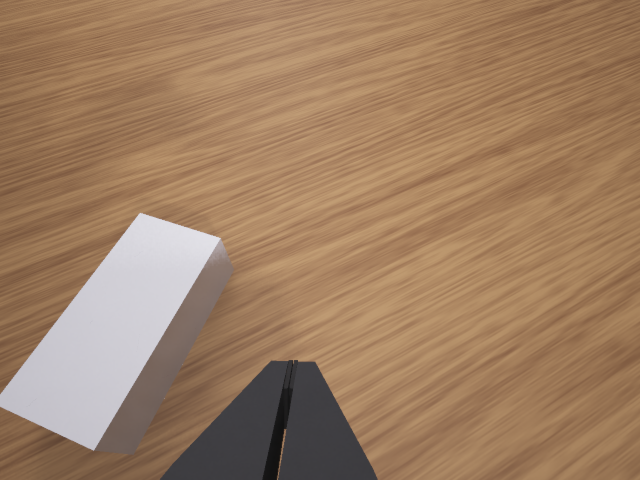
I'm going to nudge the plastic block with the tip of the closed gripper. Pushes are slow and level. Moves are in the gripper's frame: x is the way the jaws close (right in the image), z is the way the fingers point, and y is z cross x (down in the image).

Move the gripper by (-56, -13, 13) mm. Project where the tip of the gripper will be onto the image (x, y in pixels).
(136, 319)

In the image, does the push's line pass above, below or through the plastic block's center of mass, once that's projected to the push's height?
Through it

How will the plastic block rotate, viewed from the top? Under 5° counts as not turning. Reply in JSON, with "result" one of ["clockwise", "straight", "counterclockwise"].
{"result": "straight"}
